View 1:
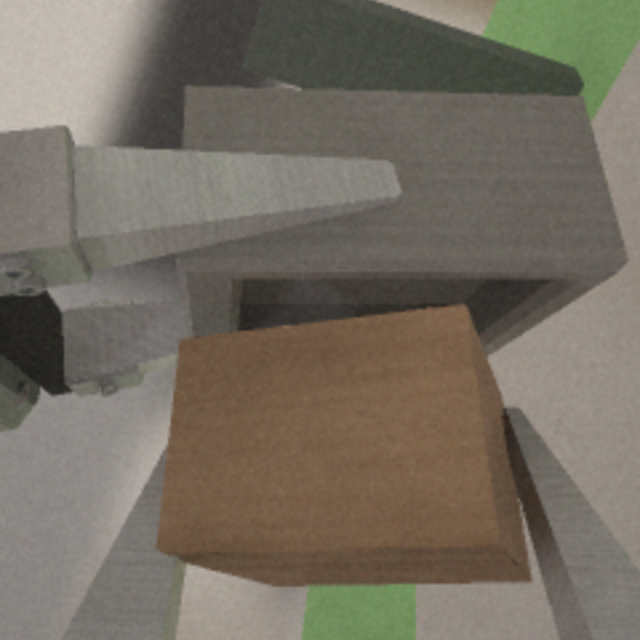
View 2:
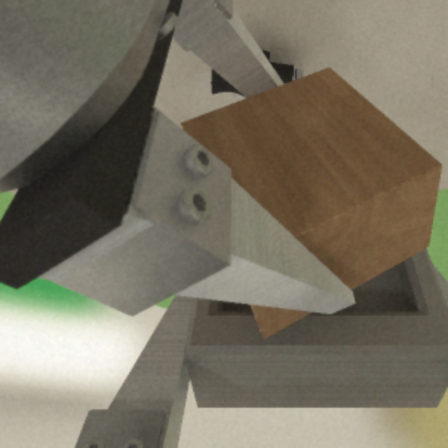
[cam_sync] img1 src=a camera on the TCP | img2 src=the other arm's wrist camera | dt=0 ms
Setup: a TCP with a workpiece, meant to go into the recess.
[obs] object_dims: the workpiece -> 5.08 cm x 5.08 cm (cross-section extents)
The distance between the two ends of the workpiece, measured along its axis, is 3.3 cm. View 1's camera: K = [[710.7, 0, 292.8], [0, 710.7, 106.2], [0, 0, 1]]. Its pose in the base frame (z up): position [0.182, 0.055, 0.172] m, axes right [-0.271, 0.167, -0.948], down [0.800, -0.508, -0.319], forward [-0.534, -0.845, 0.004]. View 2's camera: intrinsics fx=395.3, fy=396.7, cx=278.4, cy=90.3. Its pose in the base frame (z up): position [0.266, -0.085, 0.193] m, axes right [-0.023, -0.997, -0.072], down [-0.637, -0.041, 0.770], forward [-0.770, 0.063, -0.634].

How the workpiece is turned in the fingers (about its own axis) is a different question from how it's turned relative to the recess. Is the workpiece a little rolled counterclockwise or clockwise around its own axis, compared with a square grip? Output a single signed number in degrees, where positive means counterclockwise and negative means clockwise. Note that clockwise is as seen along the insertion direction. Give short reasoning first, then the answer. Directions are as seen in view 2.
Across its leading end, its midline runs from (230,255) to (374,185)
Square in the fingers, that would run from (226,231) to (387,205)
So it's rolled about 20° counterclockwise
So: 20
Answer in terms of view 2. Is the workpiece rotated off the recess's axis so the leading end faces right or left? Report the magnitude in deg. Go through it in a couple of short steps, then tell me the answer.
Leading end at (306,218)
30 mm back along its center line: (296,149)
If it were straight, that would be at (310,144)
The difference has a component of 13.6 px left
At about 3.72 px/mm, that's 13.6 / 3.72 = 3.7 mm
Its tail end leans asin(3.7 / 30) = 7° that way, so its leading end points right
So: 7° right
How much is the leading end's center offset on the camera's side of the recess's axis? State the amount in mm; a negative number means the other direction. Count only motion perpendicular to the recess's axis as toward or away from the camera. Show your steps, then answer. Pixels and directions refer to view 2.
View 2: leading end at (306,218), recess at (311,223)
View 1: leading end at (354,369), recess at (376,323)
Let g be the gap along the axis, d the offset away from view 2's camera, and s the offset to the right in view 2
s ≈ -1.6 mm
In view 2 it looks 1.3 mm out along the axis: 0.63 g + 0.78 d + 0.01 s = 1.3
In view 1 it looks 8.3 mm out along the axis: 0.97 g + 0.08 d + 0.22 s = 8.3
Solving: g = 9.4 mm, d = -5.9 mm
So: 5.9
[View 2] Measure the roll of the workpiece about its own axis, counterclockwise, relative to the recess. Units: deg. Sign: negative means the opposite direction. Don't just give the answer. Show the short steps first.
Across its leading end, its midline runs from (230,255) to (374,185)
Matched to the recess, that would run from (226,225) to (389,211)
So it's rolled about 25° counterclockwise
So: 25
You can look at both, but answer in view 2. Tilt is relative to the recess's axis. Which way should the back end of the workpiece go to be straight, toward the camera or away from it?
Away from the camera, by 4°.
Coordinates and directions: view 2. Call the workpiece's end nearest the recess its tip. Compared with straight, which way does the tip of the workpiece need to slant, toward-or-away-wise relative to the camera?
Toward the camera
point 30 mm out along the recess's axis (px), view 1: (390,488)
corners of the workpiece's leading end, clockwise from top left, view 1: (180,338), (465,303), (502,395), (278,414)
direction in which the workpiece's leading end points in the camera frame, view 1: [0.01, -0.78, 0.62]
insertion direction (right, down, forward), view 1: [-0.03, -0.86, 0.51]
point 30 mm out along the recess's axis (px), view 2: (315,156)
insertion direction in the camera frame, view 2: [0.00, 0.84, 0.54]
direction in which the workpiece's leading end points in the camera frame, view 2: [0.13, 0.80, 0.58]
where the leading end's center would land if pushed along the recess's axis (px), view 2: (305,237)
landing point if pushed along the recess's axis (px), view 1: (351,320)
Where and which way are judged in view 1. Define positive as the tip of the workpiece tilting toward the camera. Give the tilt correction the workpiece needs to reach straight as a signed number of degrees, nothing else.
8
